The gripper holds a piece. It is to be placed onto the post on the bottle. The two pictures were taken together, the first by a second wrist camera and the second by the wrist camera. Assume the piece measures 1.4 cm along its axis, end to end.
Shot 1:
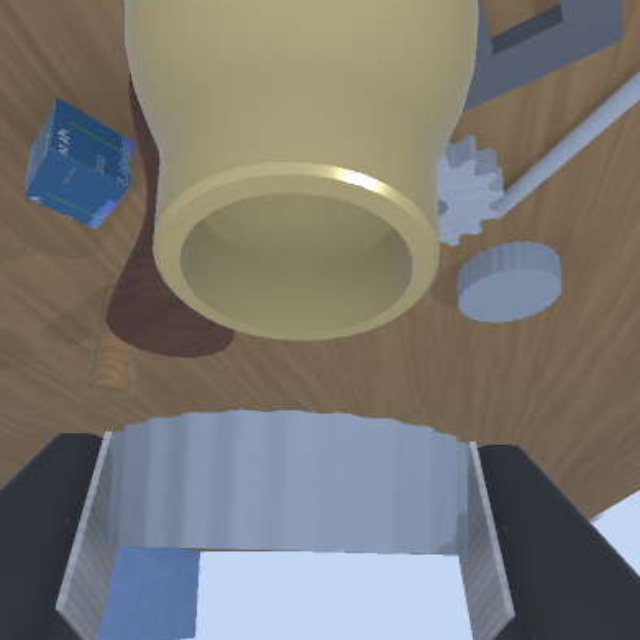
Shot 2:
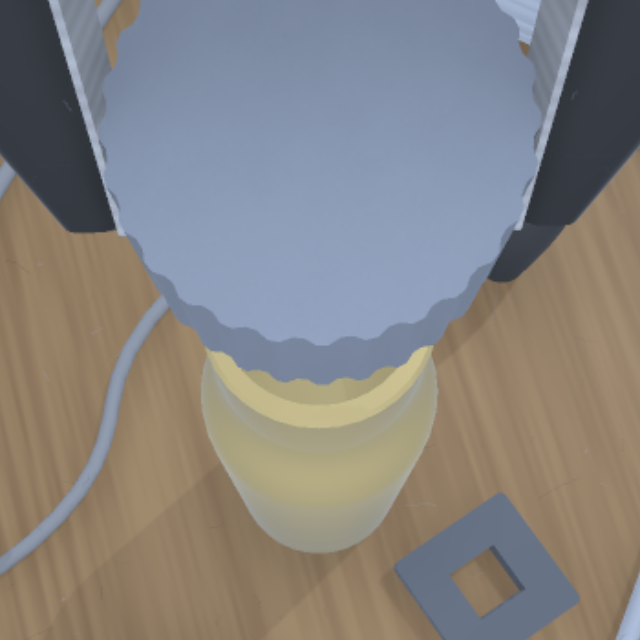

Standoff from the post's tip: 28.2 mm
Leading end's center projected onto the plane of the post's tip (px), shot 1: (296, 279)
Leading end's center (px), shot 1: (292, 453)
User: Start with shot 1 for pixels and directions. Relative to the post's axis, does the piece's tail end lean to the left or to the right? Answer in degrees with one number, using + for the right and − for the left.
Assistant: -0.4
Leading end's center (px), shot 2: (319, 202)
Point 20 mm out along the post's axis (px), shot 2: (319, 238)
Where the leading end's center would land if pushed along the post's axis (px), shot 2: (318, 312)
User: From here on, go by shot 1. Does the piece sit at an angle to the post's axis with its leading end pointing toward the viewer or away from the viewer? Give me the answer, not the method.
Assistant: Toward
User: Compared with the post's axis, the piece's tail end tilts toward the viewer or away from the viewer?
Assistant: Away
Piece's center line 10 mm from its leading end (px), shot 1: (290, 522)
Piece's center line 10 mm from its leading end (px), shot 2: (318, 150)
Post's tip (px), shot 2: (319, 310)
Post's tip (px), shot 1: (296, 277)
